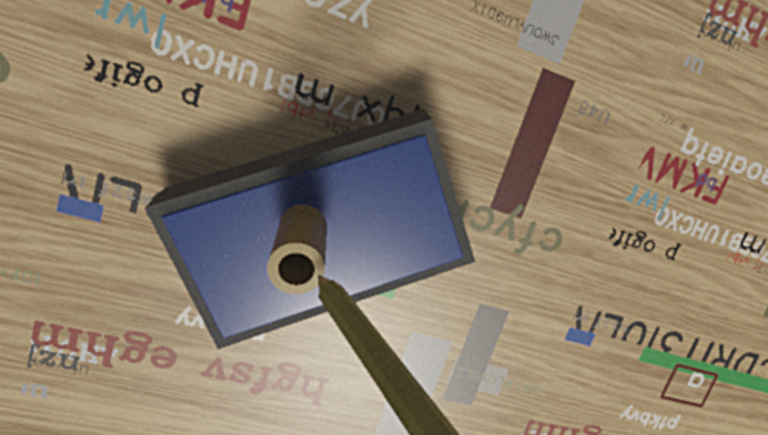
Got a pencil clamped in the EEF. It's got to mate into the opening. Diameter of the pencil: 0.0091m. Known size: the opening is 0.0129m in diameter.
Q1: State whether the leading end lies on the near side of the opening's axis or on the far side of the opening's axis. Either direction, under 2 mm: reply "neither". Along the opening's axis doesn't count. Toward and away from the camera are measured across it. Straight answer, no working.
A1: neither

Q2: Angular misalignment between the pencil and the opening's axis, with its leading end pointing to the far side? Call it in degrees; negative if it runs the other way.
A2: 4

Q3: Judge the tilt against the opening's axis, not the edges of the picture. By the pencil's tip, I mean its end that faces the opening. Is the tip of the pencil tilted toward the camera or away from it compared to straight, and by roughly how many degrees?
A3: Away from the camera, 4°

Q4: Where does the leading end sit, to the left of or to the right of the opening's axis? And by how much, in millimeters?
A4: 8.1 mm right

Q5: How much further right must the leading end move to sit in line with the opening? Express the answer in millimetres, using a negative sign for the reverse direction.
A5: -8.1
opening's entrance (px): x=296, y=269
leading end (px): x=319, y=276
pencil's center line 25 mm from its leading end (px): x=336, y=299
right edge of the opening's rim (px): x=314, y=271
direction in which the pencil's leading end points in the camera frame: [-0.47, -0.29, 0.83]
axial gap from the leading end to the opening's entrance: 2.3 mm
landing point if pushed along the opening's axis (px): x=319, y=273
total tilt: 15°
